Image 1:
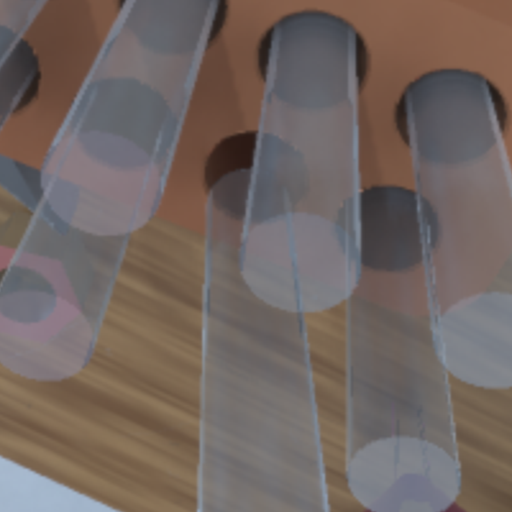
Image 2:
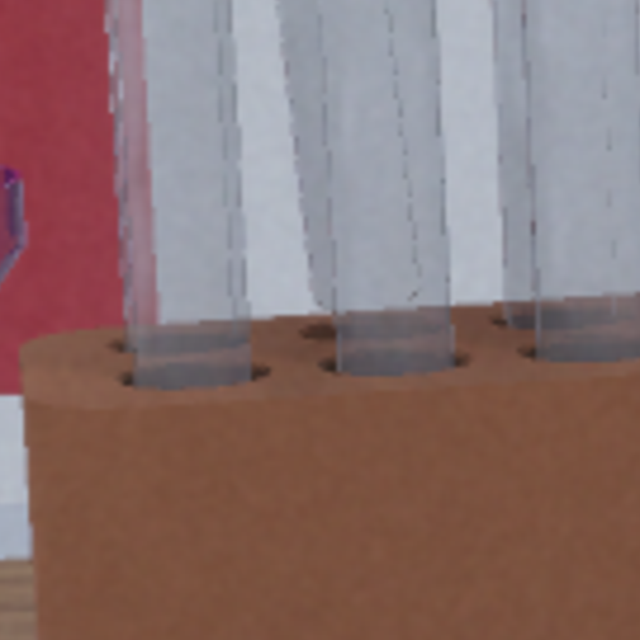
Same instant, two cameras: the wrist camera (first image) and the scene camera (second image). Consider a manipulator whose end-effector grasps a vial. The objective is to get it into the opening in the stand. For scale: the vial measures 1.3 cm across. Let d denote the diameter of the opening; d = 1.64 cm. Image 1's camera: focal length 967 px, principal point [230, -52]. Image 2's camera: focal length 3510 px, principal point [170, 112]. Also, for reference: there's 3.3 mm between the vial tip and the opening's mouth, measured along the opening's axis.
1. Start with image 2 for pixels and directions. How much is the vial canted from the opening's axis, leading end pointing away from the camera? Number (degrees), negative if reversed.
+7.4
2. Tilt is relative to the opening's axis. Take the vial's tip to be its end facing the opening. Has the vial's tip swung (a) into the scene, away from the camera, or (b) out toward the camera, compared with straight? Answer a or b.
a
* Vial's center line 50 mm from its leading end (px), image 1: [260, 453]
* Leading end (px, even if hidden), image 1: [248, 202]
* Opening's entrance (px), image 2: [371, 329]
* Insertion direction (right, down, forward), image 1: [0.11, -0.36, 0.93]
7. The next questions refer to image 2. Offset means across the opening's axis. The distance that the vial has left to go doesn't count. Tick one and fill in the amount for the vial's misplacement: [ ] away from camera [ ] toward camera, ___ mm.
Away from camera, 2.4 mm
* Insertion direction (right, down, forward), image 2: [0.06, 0.99, 0.10]
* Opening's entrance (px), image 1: [255, 178]
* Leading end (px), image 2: [367, 298]
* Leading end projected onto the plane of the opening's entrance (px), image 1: [250, 190]
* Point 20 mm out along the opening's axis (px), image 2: [363, 162]
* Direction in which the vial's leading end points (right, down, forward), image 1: [-0.01, -0.28, 0.96]
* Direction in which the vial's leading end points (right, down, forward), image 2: [0.12, 0.97, 0.23]
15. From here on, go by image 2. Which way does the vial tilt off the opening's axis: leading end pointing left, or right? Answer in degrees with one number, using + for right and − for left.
+3.7
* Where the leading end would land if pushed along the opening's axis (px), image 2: [368, 325]
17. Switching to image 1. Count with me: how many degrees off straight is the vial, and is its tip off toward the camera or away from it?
5.6 degrees, away from the camera.
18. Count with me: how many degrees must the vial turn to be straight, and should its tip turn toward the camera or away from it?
5.6 degrees, toward the camera.
